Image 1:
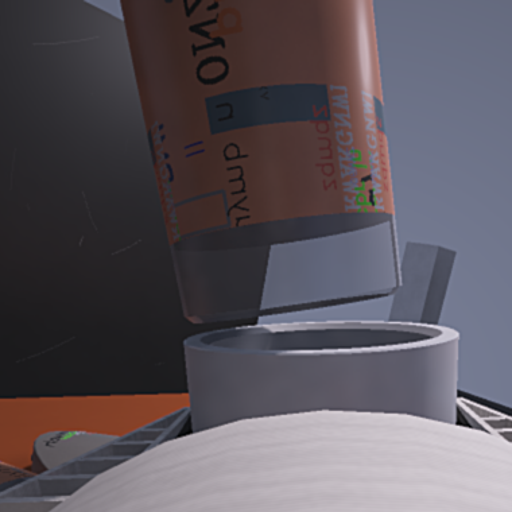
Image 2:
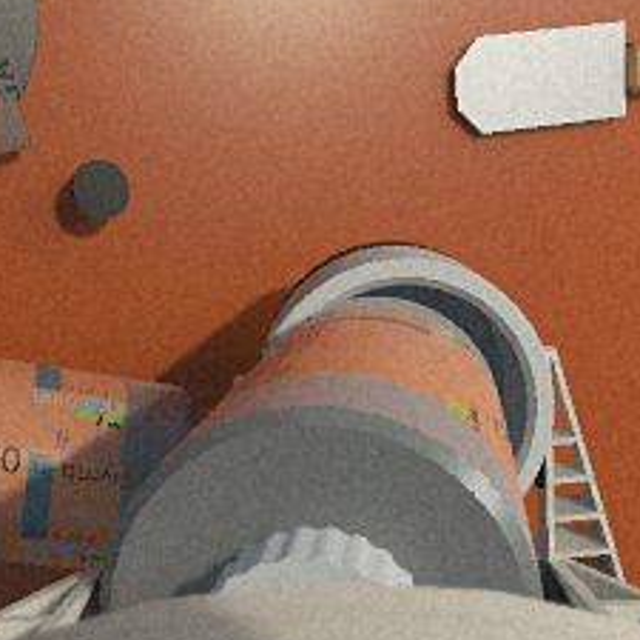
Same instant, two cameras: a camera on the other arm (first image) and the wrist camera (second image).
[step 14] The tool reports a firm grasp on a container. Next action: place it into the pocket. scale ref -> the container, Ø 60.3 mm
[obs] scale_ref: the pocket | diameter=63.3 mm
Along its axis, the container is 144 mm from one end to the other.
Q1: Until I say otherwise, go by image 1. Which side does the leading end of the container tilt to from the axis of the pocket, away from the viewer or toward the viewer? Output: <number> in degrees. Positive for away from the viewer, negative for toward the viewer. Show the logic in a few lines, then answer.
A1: If it were straight, the container would be seen about 87° from end-on
It's seen about 88° from end-on
Its rear end leans 88 - 87 = 1° away from the viewer, so its leading end points toward the viewer
So: -1

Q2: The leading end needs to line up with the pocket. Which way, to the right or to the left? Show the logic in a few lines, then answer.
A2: Leading end at (295, 307), pocket at (321, 333)
Gap along the axis ≈ 7.4 mm
Pushed straight in, it lands at (296, 333)
Its miss has a component of 25.4 px to the left
Scale that way ≈ 3.53 px/mm
Offset = 25.4 / 3.53 = 7.2 mm
So: Right

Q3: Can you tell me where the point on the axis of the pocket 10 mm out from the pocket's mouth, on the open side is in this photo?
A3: (320, 297)

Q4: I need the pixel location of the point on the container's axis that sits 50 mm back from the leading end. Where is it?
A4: (264, 112)

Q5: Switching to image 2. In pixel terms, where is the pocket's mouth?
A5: (403, 416)

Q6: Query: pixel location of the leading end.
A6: (376, 423)

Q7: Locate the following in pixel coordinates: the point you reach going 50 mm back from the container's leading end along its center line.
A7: (361, 476)

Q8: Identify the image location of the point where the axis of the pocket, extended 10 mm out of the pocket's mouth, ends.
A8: (406, 425)

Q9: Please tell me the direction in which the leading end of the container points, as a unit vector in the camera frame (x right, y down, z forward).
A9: [0.09, -0.37, 0.93]

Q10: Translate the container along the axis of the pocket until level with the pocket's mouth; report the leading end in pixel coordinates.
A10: (374, 416)
